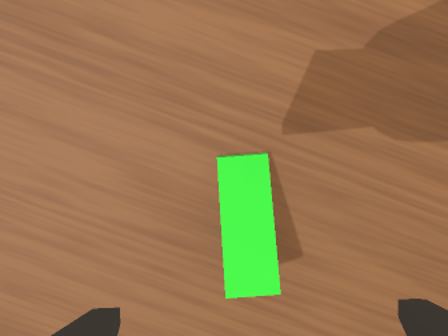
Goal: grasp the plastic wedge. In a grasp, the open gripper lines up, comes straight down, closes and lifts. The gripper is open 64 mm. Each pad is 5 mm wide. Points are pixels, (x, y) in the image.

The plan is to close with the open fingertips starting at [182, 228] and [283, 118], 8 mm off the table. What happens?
A finger catches its edge, and pushes it aside.
